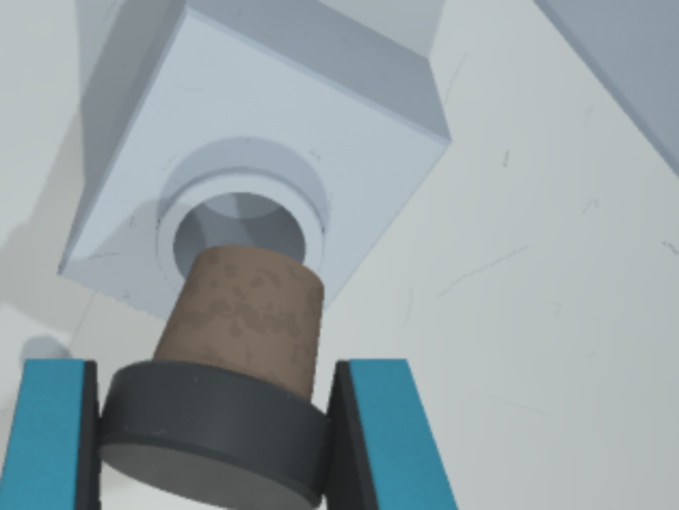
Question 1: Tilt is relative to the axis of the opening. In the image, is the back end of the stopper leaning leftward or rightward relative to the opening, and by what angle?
Leftward, 12°
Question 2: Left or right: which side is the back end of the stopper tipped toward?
Left
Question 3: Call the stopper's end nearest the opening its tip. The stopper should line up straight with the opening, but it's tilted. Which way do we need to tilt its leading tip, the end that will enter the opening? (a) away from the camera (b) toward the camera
a
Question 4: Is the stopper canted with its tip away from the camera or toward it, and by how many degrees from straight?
Tip toward the camera, 31°
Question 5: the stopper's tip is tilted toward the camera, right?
yes
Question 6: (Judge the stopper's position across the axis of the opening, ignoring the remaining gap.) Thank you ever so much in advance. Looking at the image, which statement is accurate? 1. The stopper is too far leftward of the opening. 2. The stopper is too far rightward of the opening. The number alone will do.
2
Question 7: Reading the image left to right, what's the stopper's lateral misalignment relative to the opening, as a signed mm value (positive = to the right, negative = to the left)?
+3.3 mm
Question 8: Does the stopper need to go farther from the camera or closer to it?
Farther from the camera, by 12.5 mm.
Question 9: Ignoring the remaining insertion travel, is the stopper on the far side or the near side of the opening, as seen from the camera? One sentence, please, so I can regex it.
It is on the near side.
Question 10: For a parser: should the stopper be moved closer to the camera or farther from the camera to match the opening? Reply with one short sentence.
It should be moved farther from the camera.
